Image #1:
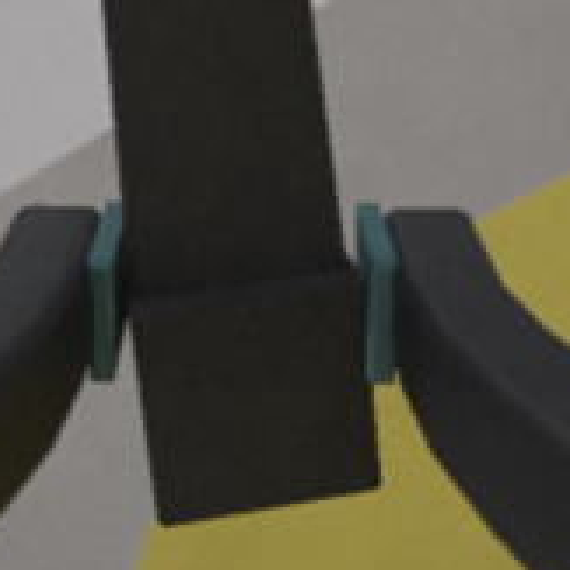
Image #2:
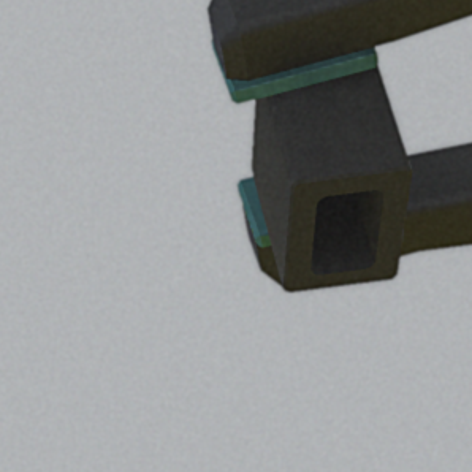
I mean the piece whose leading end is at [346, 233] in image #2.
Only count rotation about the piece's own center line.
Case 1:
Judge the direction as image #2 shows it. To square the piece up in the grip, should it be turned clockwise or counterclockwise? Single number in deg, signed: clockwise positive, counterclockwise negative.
-8
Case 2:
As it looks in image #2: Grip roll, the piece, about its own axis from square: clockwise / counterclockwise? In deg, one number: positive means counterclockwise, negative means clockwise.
-8
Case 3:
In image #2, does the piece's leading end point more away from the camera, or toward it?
Toward
